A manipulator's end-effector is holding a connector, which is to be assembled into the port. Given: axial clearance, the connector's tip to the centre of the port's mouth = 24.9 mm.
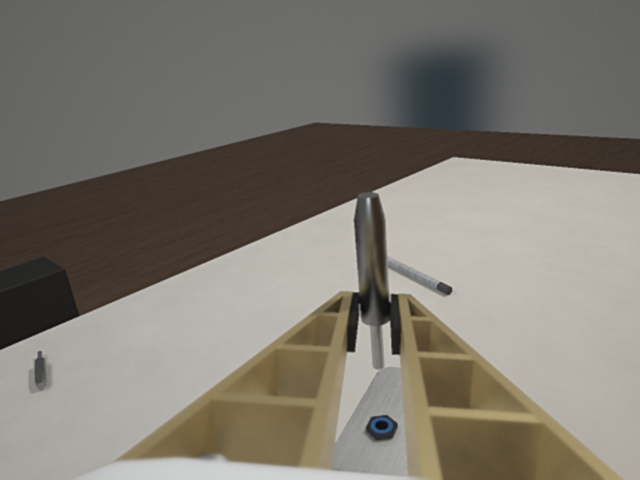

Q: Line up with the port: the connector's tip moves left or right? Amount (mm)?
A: Left, 0.1 mm

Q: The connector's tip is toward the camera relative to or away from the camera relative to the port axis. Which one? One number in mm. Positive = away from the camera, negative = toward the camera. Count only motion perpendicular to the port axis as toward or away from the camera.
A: -1.4

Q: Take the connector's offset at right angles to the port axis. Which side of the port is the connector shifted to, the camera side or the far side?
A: The camera side, 1.4 mm.

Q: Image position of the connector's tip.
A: (378, 367)

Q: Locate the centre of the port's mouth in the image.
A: (381, 425)

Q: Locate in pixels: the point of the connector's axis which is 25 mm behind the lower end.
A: (374, 298)

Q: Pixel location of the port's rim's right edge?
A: (388, 425)

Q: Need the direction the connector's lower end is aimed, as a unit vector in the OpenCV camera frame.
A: [0.09, 0.93, 0.36]

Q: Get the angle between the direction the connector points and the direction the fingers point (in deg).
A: 81°

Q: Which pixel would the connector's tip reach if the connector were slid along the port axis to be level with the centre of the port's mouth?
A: (382, 428)

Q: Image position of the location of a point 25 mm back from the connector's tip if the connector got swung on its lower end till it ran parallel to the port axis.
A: (374, 298)
